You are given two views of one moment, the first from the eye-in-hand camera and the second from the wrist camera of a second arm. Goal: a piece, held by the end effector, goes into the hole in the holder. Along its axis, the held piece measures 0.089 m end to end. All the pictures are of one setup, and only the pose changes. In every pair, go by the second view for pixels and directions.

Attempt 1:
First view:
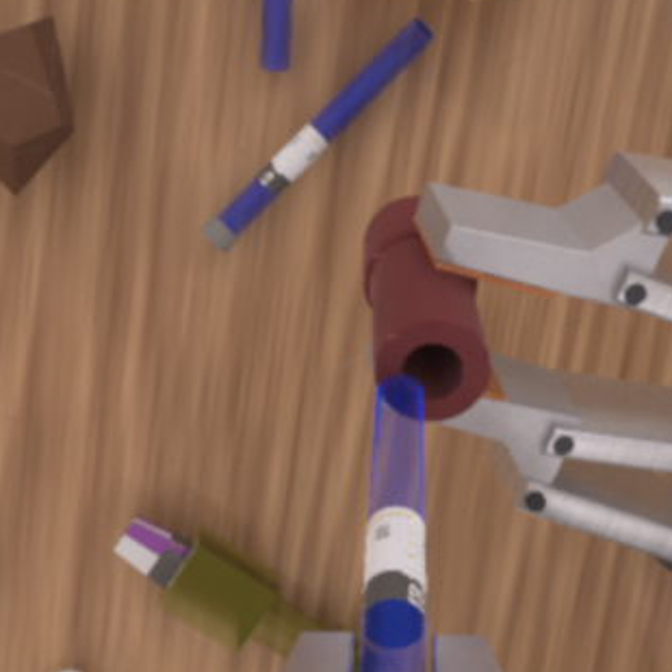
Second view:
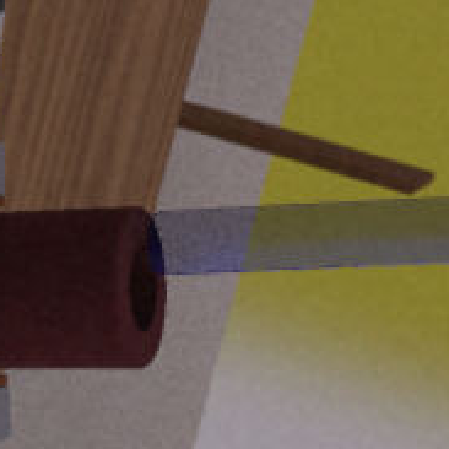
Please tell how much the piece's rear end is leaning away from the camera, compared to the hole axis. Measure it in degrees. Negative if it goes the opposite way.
2

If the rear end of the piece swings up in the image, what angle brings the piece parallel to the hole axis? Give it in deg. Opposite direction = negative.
-1

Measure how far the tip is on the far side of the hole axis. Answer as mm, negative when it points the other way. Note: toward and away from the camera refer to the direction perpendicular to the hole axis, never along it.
4

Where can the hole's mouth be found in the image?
(143, 287)

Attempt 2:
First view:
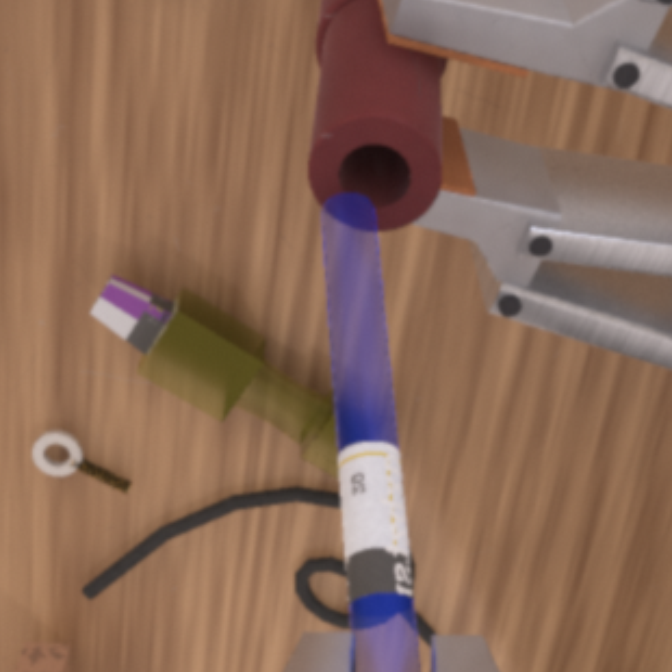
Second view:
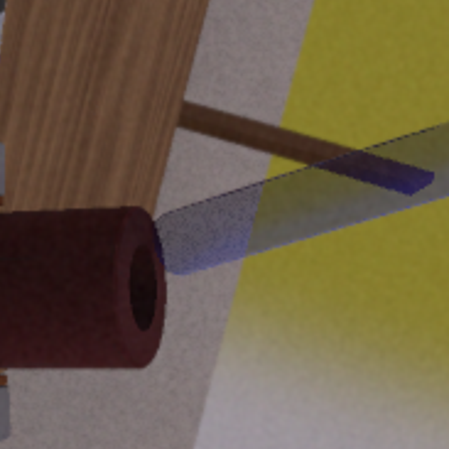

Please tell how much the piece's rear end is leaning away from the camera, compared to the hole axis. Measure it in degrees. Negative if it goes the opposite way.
-11

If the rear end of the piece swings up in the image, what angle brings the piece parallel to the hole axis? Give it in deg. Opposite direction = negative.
-14

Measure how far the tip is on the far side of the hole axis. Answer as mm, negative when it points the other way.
3

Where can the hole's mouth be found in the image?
(143, 287)

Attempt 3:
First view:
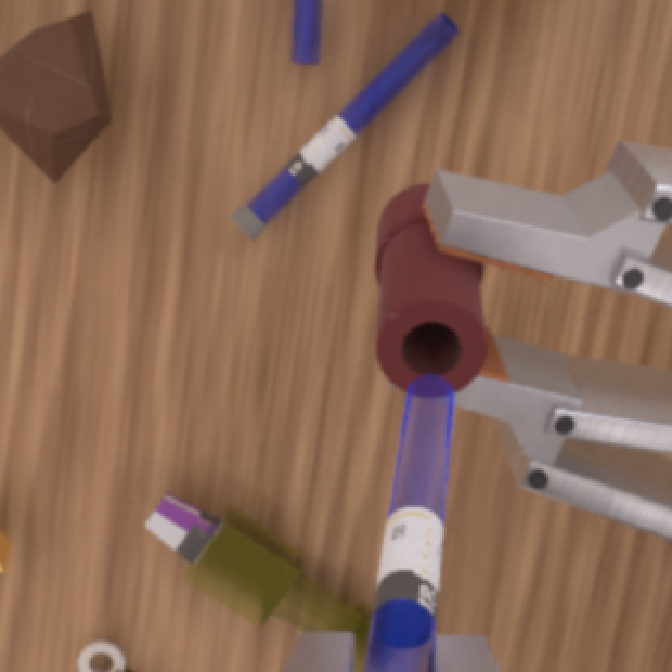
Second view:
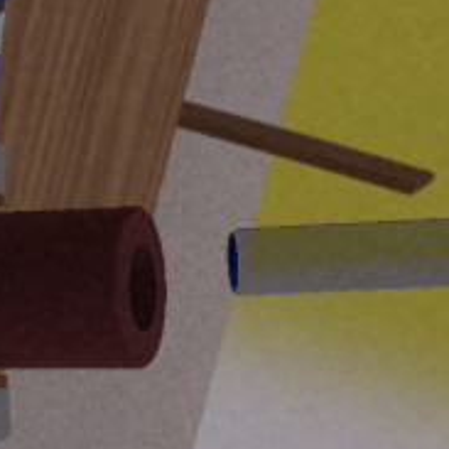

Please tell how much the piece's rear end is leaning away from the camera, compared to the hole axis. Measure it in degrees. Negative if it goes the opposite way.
4

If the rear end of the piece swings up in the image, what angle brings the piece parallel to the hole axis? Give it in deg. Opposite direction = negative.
-1

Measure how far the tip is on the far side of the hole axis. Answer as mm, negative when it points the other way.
-1

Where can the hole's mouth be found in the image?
(143, 287)

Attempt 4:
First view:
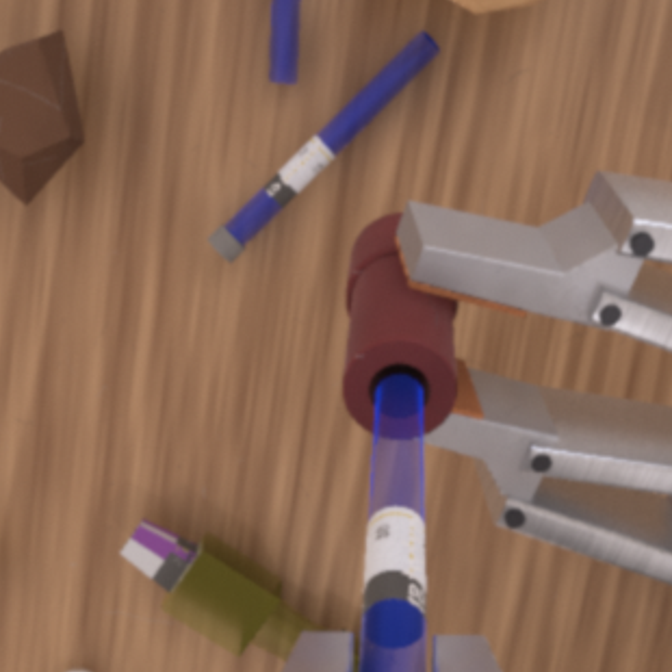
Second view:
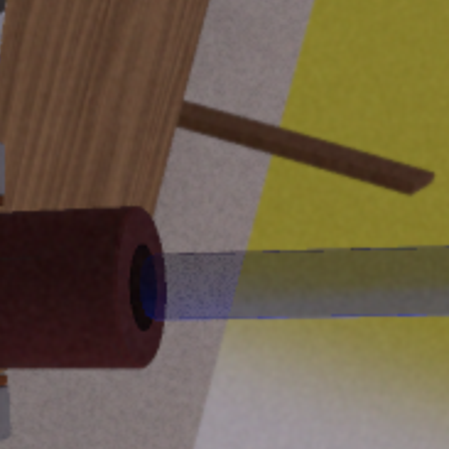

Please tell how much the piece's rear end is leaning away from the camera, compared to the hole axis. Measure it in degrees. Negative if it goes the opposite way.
0

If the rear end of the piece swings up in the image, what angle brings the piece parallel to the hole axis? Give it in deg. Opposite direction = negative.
0

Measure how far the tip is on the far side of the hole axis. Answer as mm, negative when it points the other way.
0

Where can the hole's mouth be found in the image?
(143, 287)
